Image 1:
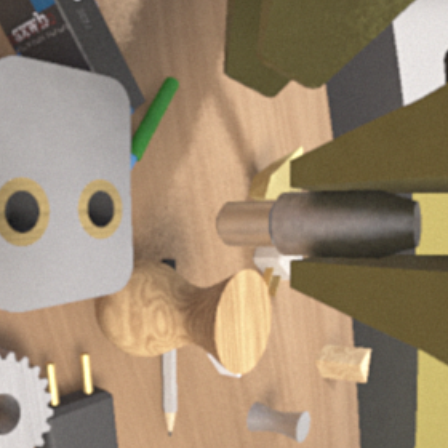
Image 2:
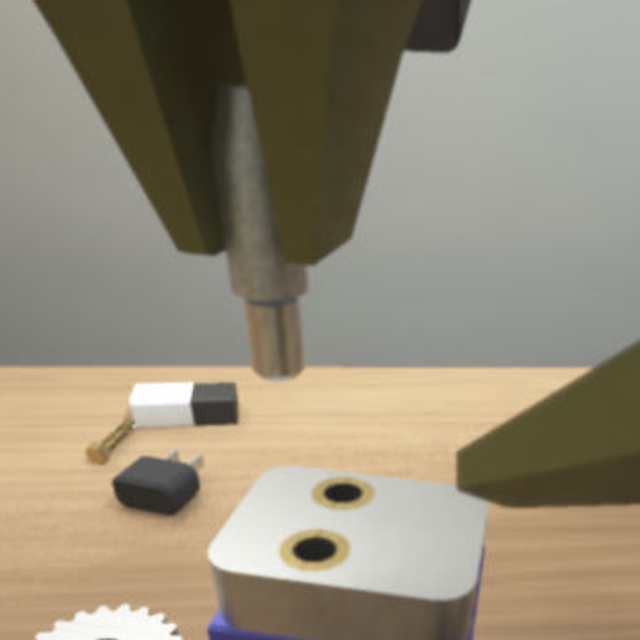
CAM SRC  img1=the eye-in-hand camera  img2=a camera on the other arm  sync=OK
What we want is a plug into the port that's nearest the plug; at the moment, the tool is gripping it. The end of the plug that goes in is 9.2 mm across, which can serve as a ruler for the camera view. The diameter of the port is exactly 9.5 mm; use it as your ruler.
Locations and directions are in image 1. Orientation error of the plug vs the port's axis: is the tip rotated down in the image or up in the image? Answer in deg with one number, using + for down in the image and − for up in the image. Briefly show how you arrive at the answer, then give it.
Tip at (224, 223)
30 mm back along its center line: (366, 224)
If it were straight, that would be at (366, 223)
The difference has a component of 0.3 px down in the image
At about 5.65 px/mm, that's 0.3 / 5.65 = 0.1 mm
Its back end leans asin(0.1 / 30) = 0° that way
Final answer: 0
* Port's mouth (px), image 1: (101, 209)
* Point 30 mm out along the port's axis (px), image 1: (193, 206)
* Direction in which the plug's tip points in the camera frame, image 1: [-0.87, 0.00, 0.49]
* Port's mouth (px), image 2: (314, 549)
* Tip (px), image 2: (279, 374)
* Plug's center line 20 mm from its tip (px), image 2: (266, 247)
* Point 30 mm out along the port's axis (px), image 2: (304, 416)
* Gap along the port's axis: 37.5 mm
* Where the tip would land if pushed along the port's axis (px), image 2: (296, 549)
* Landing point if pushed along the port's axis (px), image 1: (103, 223)
